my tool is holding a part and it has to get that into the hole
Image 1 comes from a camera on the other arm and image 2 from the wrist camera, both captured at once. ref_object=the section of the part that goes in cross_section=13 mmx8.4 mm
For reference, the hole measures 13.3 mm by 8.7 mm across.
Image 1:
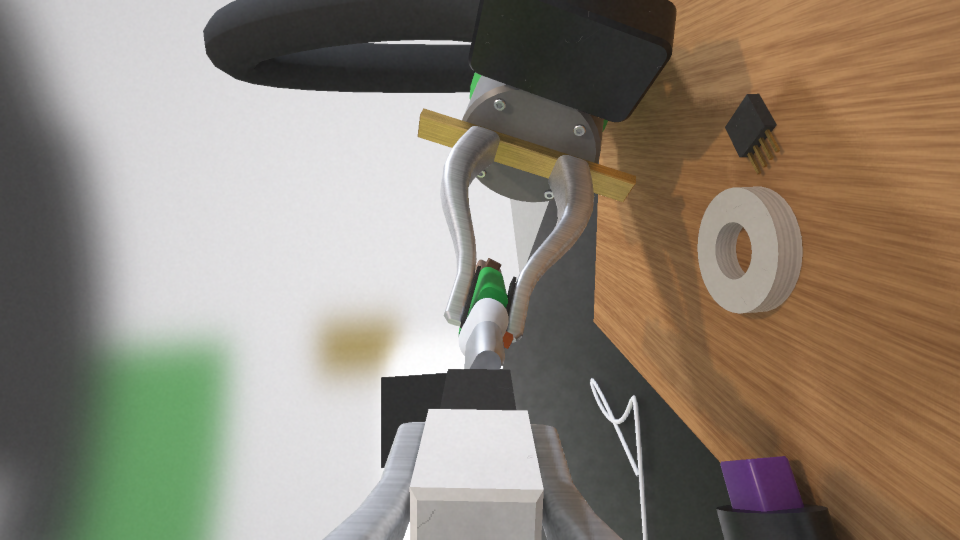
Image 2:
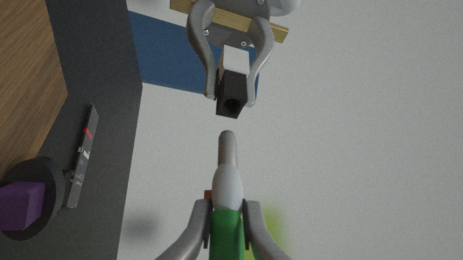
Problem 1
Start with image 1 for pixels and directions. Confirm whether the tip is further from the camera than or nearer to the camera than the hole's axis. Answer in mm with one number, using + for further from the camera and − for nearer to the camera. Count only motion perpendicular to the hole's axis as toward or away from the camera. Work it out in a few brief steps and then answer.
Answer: Image 1: tip at (484, 368), hole at (478, 408)
Image 2: tip at (228, 136), hole at (230, 107)
Let g be the gap along the axis, d the offset away from image 1's camera, and s the offset to the right in image 1
s ≈ 1.4 mm
In image 1 it looks 9.5 mm out along the axis: 0.45 g - 0.89 d + 0.01 s = 9.5
In image 2 it looks 14.1 mm out along the axis: 0.75 g + 0.63 d - 0.2 s = 14.1
Solving: g = 19.7 mm, d = -0.7 mm
Answer: -0.7
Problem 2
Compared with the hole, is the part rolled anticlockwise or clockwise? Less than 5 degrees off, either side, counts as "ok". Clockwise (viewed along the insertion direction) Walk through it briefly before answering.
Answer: Across its tip, its midline runs from (472, 363) to (496, 374)
Matched to the hole, that would run from (471, 368) to (497, 369)
So it's rolled about 26° anticlockwise
Answer: anticlockwise
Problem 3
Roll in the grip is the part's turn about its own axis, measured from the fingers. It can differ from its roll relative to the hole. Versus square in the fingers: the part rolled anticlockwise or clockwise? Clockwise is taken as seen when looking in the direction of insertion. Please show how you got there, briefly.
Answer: Across its tip, its midline runs from (472, 363) to (496, 374)
Square in the fingers, that would run from (471, 365) to (497, 372)
So it's rolled about 10° anticlockwise
Answer: anticlockwise
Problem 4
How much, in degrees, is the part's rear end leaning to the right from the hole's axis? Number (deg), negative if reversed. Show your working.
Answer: Tip at (484, 368)
50 mm back along its center line: (482, 308)
If it were straight, that would be at (483, 314)
The difference has a component of 1.1 px to the left
At about 2.81 px/mm, that's 1.1 / 2.81 = 0.4 mm
Its rear end leans asin(0.4 / 50) = 0° that way
Answer: 0
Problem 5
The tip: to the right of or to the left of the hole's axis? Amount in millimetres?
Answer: 1.4 mm right
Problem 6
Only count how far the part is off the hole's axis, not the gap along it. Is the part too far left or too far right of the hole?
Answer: right
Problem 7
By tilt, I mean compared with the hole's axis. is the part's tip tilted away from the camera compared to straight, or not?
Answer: yes
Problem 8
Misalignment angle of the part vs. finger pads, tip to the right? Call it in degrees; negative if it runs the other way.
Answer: 2
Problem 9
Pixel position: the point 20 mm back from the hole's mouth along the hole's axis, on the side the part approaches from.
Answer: (478, 370)
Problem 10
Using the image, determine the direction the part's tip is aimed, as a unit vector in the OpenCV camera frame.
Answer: [0.00, 0.22, -0.98]
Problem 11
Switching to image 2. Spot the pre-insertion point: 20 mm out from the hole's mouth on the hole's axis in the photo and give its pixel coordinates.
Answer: (230, 138)
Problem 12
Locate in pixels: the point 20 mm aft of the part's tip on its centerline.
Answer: (228, 173)
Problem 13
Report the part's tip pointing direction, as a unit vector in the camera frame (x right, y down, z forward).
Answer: [-0.01, -0.79, 0.61]
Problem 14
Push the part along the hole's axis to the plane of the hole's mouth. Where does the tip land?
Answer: (228, 106)
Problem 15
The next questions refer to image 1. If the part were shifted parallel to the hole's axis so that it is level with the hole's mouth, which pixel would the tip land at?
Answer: (484, 405)
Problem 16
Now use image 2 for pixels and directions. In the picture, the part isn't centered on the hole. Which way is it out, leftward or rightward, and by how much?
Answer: Leftward, 1.1 mm
